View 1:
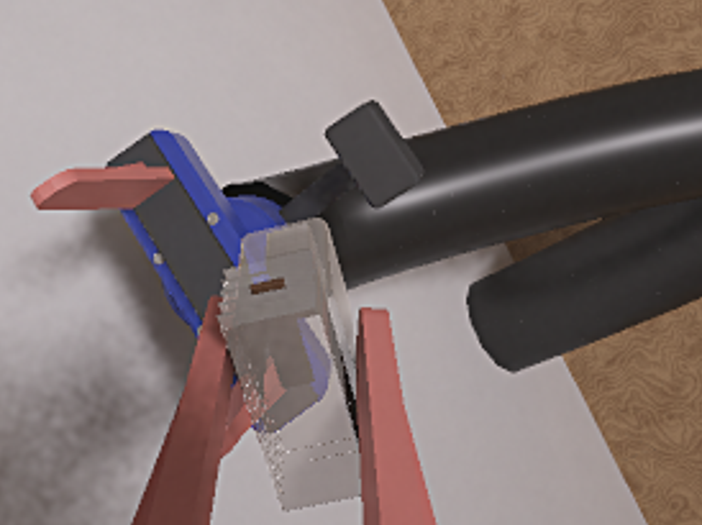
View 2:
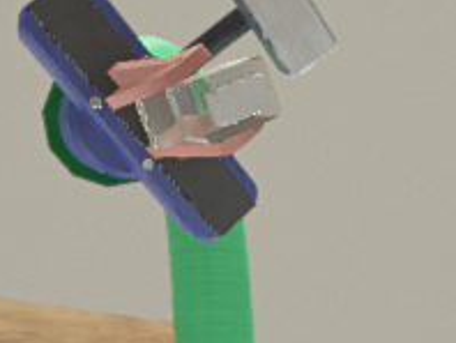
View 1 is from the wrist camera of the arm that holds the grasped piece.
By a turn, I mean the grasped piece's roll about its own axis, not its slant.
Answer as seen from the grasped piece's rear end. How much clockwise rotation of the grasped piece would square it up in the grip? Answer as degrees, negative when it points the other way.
+18

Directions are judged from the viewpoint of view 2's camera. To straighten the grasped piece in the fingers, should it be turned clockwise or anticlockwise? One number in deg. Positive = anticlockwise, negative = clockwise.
+18
